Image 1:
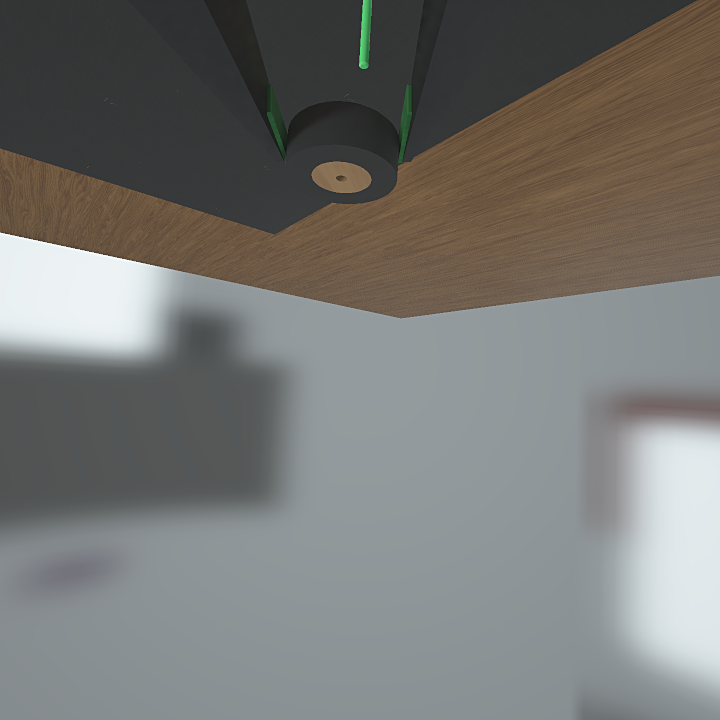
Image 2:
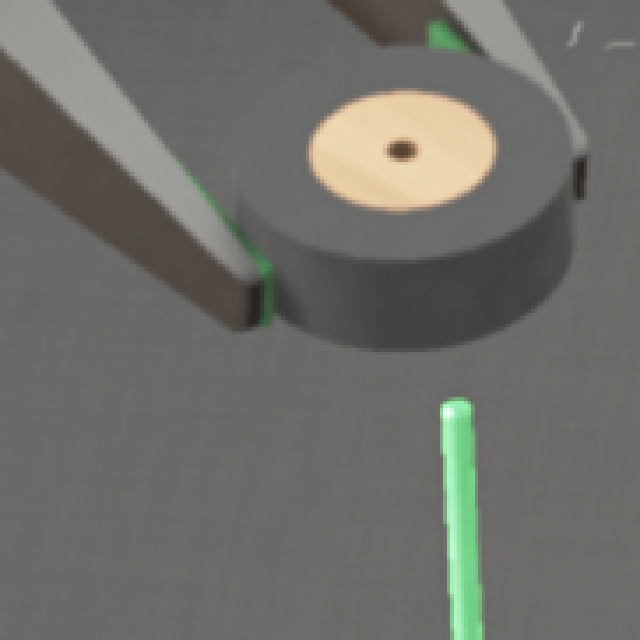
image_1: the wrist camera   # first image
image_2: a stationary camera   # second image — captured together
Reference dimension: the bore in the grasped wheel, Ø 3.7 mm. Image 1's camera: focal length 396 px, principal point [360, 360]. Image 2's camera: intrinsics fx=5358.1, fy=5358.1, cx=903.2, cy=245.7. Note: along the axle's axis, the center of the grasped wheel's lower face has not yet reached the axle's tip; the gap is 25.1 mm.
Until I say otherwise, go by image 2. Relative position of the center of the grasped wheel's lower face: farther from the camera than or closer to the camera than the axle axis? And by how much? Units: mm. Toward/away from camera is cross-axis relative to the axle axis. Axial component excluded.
closer, 2 mm

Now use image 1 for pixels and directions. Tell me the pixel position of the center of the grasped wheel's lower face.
[344, 138]

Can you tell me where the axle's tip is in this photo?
[363, 66]

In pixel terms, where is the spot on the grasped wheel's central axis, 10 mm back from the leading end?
[342, 168]

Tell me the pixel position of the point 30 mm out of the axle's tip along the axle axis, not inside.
[358, 154]

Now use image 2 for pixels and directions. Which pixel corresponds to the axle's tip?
[457, 406]

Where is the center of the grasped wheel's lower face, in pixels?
[408, 246]

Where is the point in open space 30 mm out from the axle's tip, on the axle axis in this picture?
[447, 195]

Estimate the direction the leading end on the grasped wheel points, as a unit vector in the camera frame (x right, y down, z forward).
[-0.02, 0.76, 0.64]

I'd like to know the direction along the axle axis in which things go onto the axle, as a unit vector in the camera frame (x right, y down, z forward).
[-0.02, 0.76, 0.64]

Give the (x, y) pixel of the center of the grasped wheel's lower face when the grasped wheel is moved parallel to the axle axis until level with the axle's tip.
[417, 422]

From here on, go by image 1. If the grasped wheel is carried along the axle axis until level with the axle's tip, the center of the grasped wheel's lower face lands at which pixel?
[348, 65]
